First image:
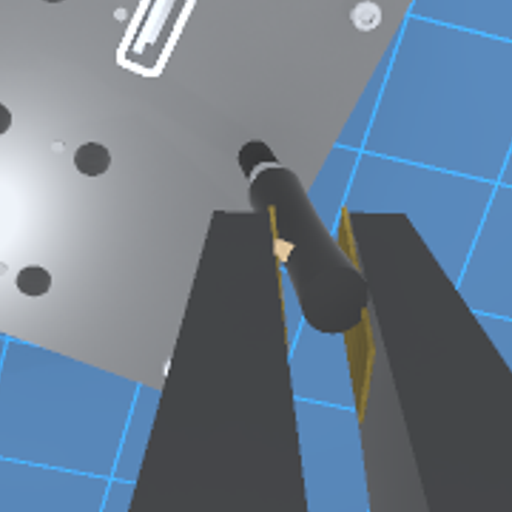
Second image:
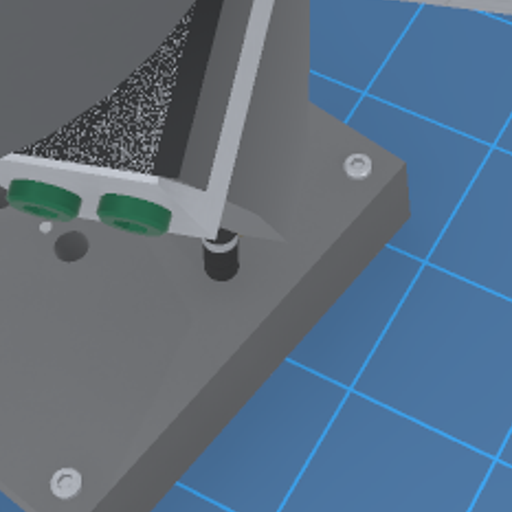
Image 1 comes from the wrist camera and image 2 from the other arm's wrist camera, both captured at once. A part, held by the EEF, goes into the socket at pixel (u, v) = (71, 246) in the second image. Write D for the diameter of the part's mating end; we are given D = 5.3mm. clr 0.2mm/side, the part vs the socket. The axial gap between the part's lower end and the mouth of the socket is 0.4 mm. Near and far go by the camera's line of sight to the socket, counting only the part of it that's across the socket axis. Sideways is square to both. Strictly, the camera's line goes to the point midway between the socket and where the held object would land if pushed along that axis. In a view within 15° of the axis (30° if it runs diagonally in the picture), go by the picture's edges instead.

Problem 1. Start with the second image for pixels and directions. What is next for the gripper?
Swing the part's tail end 8 degrees to the left, pivoting on its tip. Shift the part 1.98 cm to the left and 1.50 cm further from the camera. Then guide it straight in.
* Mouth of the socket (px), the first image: (92, 159)
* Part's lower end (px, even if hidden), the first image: (253, 154)
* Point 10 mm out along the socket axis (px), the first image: (87, 191)
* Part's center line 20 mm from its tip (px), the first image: (286, 211)
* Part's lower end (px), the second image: (222, 269)
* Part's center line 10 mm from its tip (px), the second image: (219, 235)
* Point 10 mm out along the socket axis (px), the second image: (54, 214)
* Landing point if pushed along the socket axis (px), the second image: (222, 271)
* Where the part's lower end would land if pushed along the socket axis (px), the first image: (253, 153)
